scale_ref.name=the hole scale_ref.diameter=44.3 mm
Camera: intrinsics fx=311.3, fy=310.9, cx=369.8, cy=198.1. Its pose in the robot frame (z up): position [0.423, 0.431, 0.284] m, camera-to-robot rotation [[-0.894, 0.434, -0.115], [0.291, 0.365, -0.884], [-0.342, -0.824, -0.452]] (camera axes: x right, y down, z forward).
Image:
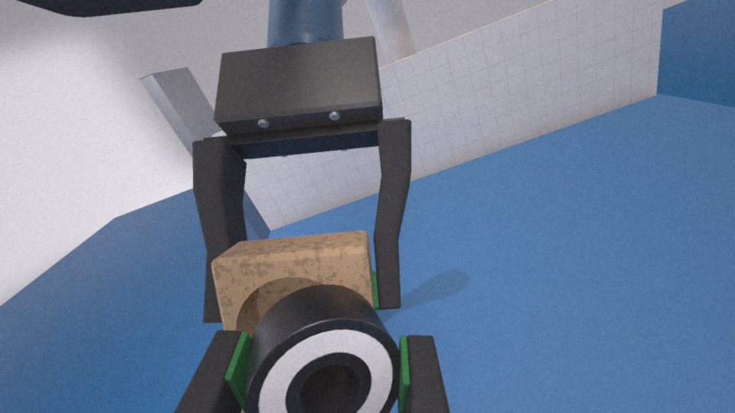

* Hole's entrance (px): [296, 334]
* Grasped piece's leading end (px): [318, 345]
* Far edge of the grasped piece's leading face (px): [299, 403]
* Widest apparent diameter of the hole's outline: 121 px
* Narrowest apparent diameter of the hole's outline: 109 px
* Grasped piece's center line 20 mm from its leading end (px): [330, 390]
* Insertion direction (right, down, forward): [0.02, -0.17, 0.99]
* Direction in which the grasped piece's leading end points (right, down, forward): [-0.32, -0.19, 0.93]
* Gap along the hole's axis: 8.5 mm
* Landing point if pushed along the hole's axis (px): [322, 330]

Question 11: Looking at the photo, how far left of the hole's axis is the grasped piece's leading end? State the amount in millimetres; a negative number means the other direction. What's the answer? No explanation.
-8.6

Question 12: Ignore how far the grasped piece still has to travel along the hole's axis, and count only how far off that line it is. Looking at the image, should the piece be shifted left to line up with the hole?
Yes

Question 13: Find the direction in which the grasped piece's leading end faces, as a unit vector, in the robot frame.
[0.10, -0.98, -0.16]

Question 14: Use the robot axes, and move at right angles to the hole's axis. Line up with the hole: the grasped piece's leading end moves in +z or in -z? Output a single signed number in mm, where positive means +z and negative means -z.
1.9

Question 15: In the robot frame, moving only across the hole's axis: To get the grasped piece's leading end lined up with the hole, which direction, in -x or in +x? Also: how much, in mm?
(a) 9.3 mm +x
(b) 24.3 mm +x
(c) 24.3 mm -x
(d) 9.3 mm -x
a

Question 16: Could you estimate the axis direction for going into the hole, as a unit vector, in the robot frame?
[-0.20, -0.93, -0.31]

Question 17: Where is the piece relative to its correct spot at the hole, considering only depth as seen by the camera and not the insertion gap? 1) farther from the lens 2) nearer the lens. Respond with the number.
2
